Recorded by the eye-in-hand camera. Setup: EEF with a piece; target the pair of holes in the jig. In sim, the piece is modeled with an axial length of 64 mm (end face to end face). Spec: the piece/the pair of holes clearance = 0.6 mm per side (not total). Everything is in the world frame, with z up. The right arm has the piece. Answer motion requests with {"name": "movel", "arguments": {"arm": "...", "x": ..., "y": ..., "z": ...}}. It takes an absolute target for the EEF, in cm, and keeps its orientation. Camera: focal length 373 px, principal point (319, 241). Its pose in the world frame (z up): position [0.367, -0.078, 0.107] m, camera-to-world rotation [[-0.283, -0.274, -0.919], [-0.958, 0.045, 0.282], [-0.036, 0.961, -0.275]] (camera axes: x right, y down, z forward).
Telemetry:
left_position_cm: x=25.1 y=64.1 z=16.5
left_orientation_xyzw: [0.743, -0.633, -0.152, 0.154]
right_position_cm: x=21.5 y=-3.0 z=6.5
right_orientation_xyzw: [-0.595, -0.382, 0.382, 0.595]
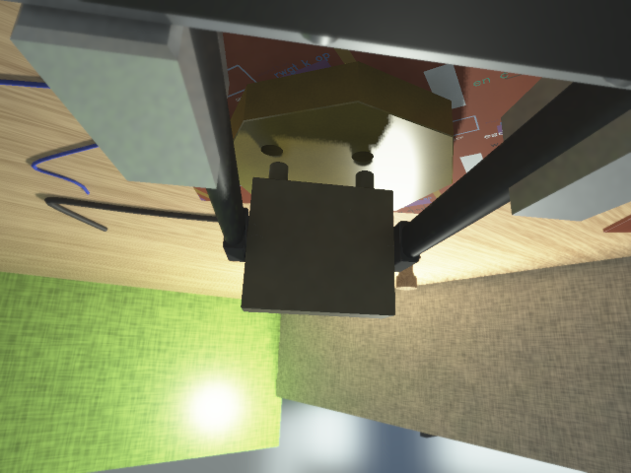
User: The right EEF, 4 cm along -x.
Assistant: {"name": "movel", "arguments": {"arm": "right", "x": 17.5, "y": -3.0, "z": 6.5}}
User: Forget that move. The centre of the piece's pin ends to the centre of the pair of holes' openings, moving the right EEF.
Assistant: {"name": "movel", "arguments": {"arm": "right", "x": 22.5, "y": -3.0, "z": 6.2}}
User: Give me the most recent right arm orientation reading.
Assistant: [-0.595, -0.382, 0.382, 0.595]
